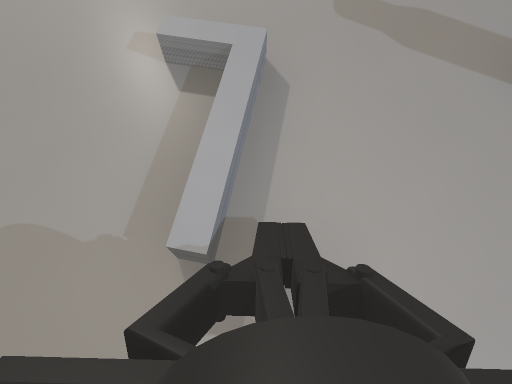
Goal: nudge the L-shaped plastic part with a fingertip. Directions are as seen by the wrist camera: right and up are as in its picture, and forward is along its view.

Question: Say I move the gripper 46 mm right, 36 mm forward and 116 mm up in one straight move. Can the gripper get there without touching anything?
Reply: Yes.

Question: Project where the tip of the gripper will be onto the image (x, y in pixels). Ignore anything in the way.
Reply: [361, 12]

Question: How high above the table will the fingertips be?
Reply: 30 mm

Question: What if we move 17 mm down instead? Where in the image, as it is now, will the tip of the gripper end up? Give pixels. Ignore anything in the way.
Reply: [281, 276]
